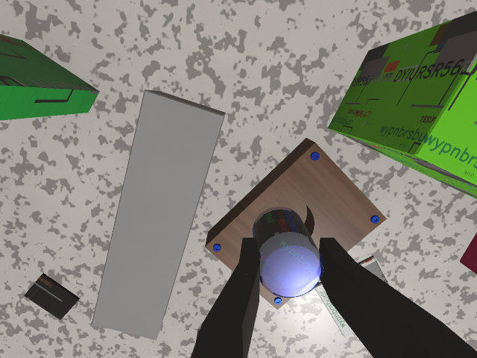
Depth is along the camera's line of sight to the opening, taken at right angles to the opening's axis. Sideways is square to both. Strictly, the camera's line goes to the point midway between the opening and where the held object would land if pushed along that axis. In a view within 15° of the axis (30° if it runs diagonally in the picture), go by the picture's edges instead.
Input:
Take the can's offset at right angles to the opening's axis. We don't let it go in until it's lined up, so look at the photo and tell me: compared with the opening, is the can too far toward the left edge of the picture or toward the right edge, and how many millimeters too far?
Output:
Toward the left edge, 4.7 mm
